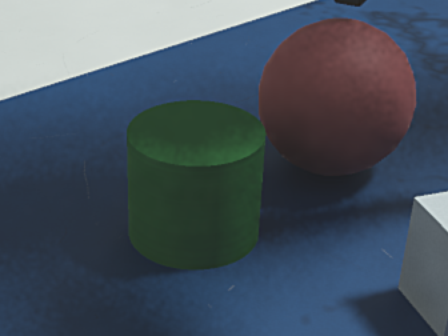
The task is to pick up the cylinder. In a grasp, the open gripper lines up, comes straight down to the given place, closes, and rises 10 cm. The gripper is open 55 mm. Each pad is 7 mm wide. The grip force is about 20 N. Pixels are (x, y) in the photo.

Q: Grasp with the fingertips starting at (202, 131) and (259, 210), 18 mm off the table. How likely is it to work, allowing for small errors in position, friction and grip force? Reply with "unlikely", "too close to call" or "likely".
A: too close to call
